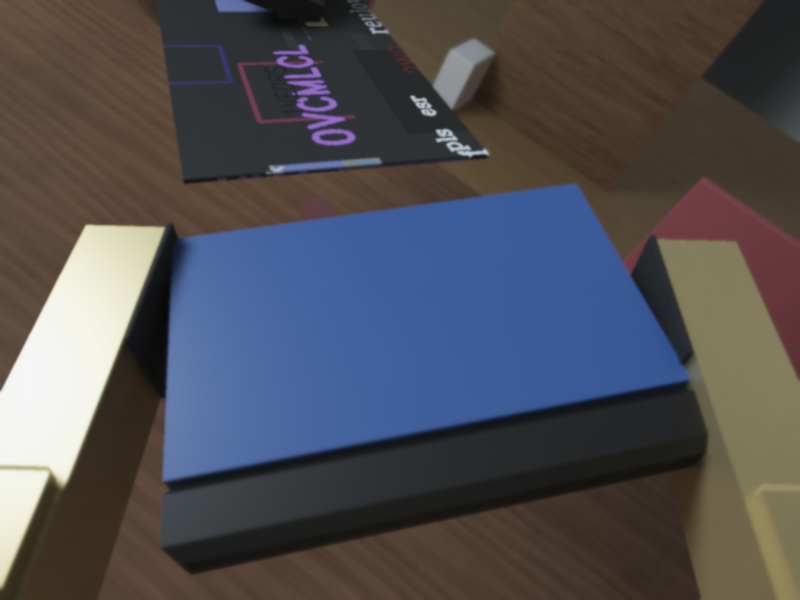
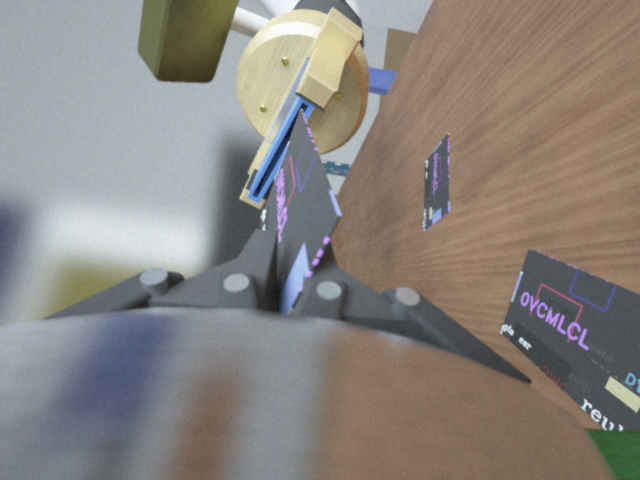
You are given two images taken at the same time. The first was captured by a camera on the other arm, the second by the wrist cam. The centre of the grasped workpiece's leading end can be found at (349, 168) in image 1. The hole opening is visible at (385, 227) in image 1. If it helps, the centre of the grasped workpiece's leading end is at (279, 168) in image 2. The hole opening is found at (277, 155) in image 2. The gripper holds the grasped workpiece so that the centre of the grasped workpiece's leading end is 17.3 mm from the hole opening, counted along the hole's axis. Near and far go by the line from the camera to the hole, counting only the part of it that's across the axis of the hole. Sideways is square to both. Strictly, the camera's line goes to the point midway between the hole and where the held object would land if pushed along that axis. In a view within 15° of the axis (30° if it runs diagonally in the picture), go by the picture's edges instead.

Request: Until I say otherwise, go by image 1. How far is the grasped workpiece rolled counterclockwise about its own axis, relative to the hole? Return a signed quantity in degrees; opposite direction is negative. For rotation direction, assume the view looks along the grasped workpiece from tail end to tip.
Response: 8
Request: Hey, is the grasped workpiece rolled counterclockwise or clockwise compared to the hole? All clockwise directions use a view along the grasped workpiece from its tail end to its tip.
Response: counterclockwise
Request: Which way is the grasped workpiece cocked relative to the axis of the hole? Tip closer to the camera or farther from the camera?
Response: closer
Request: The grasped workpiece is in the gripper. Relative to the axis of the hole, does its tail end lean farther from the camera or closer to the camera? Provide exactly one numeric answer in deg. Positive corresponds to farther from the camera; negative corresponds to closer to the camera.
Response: 5
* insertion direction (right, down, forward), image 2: [0.03, -0.62, 0.79]
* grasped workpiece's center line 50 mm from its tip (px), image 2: (283, 228)
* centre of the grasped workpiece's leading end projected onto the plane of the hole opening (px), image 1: (366, 240)
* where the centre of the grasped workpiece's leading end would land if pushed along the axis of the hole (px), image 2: (284, 153)
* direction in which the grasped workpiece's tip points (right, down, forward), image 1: [0.33, 0.67, -0.66]
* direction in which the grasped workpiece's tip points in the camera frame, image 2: [-0.13, -0.57, 0.81]
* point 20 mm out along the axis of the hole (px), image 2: (271, 174)
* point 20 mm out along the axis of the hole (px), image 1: (363, 146)
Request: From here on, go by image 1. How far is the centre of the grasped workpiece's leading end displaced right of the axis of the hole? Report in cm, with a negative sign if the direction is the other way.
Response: -0.33
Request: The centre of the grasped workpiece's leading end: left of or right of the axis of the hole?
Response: left
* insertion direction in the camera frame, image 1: [0.21, 0.77, -0.60]
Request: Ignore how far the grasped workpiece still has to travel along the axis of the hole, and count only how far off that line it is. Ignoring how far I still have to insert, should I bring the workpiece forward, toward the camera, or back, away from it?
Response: I should bring it forward.
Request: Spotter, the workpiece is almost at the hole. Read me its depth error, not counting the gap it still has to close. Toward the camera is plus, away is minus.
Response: -1.7 mm
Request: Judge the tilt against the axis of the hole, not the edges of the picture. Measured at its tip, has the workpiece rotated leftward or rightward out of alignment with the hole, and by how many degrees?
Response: Rightward, 8°
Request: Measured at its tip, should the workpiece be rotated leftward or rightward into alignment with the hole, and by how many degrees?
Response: Leftward, 8°
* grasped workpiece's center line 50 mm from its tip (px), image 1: (290, 52)
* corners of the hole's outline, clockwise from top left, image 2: (302, 103), (308, 106), (257, 199), (252, 196)
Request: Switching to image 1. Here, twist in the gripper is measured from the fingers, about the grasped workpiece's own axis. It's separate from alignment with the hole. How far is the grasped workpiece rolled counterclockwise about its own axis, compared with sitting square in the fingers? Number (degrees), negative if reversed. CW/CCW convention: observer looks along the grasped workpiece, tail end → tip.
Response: -17
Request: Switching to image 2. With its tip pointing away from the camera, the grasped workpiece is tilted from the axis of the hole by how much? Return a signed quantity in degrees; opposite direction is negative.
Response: 6
